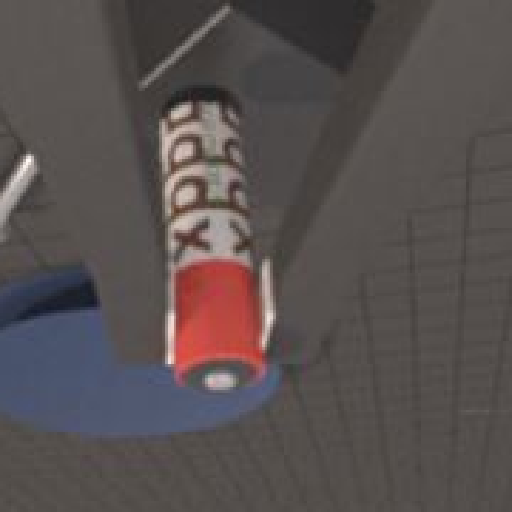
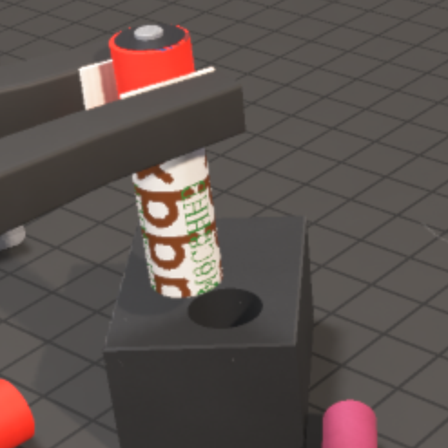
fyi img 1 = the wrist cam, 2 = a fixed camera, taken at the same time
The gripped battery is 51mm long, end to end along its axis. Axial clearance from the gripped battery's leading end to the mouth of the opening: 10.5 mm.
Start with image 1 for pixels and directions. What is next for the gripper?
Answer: Swing the gripped battery's back end 2 deg to the left, pivoting on its tip. Move the gripped battery 0.6 mm to the right and 8.5 mm further from the camera. Then guide it straight in.
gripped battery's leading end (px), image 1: (199, 126)
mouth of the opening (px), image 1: (202, 111)
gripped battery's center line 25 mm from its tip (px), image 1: (209, 242)
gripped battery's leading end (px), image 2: (187, 280)
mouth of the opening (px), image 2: (225, 308)
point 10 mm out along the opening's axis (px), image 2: (220, 266)
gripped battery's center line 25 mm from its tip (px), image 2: (169, 165)
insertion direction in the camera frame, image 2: [0.03, 0.79, 0.62]
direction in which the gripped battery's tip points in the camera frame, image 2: [0.05, 0.80, 0.59]
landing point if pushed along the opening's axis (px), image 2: (193, 325)
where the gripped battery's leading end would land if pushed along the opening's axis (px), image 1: (198, 82)
